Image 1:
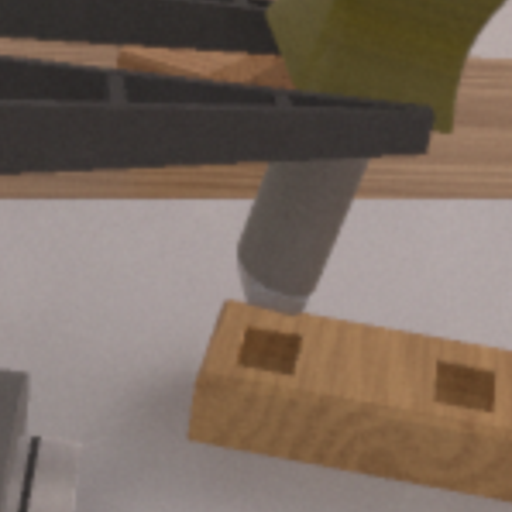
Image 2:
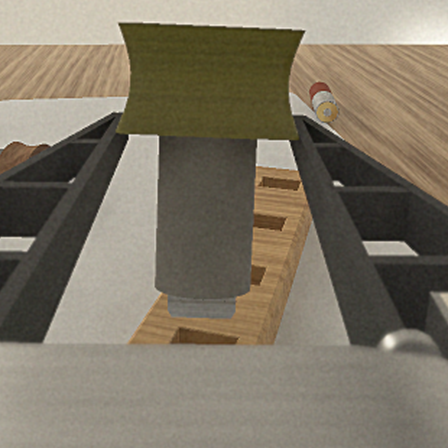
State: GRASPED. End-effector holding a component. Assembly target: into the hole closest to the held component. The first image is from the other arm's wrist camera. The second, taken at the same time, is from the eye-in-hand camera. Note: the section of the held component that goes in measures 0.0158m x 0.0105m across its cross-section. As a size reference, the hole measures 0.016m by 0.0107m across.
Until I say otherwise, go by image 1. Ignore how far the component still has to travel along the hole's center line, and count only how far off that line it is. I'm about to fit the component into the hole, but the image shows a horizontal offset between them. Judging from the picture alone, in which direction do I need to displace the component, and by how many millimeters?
Right, 2.2 mm.
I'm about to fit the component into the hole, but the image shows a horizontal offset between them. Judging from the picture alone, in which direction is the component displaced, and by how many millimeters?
Left, 2.2 mm.
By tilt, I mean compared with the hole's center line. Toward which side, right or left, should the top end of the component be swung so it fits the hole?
left
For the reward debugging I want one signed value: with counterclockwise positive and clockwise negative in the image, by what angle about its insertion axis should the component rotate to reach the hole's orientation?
-15.3°
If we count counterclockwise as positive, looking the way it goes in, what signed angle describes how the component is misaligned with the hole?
15.3°
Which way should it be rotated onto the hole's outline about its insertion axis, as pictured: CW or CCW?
CW
